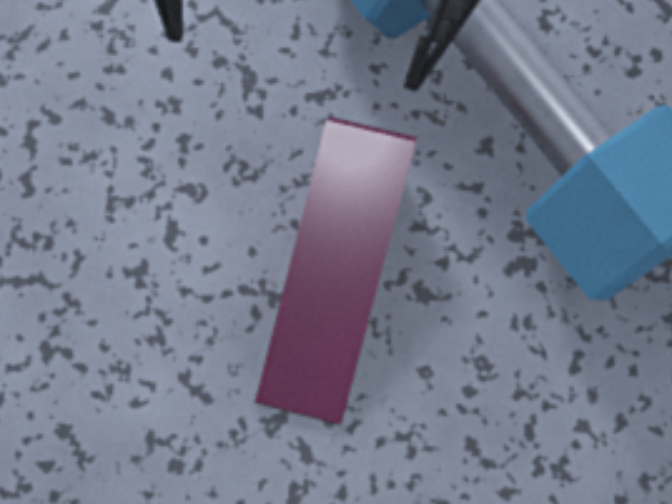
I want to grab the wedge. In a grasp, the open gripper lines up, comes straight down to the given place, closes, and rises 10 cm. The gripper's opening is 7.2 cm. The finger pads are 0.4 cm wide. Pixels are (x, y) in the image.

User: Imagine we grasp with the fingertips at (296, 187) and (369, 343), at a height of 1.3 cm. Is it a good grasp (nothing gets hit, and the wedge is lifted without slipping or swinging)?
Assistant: No
